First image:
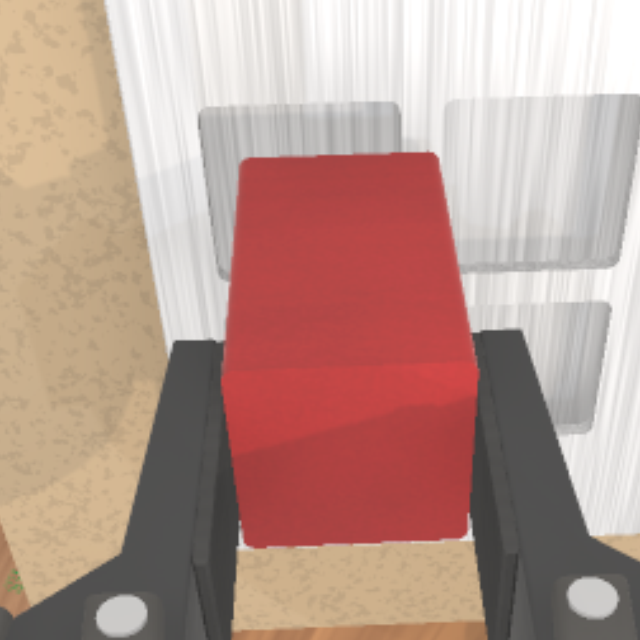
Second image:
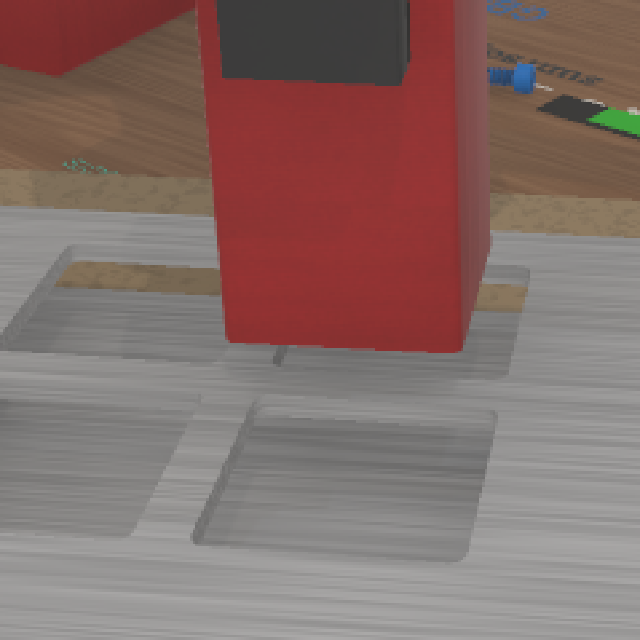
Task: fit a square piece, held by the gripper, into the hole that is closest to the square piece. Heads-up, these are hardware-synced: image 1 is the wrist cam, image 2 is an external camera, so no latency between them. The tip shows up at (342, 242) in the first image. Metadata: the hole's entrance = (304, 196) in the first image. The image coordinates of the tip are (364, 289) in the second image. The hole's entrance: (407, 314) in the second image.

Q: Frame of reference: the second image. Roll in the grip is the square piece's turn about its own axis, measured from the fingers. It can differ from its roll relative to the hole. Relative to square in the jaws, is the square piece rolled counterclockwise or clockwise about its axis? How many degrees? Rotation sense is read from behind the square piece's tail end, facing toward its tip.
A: 0°
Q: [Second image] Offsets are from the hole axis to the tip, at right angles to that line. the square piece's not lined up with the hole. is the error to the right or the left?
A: to the left
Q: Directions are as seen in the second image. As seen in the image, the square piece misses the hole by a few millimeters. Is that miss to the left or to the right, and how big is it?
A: To the left, 5.4 mm
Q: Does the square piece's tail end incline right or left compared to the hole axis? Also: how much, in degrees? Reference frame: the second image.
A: 0°
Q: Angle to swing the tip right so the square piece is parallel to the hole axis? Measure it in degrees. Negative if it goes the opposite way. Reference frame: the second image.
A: 0
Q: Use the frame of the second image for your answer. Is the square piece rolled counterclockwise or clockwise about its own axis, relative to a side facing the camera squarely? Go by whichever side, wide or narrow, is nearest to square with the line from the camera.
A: Clockwise
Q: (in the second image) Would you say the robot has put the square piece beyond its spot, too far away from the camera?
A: No
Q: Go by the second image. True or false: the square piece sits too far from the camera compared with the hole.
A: False
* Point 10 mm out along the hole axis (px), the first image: (304, 230)
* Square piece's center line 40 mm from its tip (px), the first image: (350, 412)
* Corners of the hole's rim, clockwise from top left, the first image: (195, 106), (400, 100), (400, 275), (218, 282)
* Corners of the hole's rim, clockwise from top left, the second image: (320, 255), (532, 266), (506, 380), (269, 366)
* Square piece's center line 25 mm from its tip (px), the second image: (355, 107)
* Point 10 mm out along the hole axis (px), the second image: (405, 246)
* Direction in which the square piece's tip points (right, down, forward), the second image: [0.00, 0.91, 0.42]
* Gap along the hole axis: 6.5 mm
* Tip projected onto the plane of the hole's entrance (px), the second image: (366, 333)
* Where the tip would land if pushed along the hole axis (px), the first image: (341, 220)
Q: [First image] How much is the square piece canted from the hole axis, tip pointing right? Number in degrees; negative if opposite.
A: 0
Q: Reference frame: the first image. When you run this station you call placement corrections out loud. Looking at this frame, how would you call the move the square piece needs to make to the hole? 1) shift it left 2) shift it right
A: 1
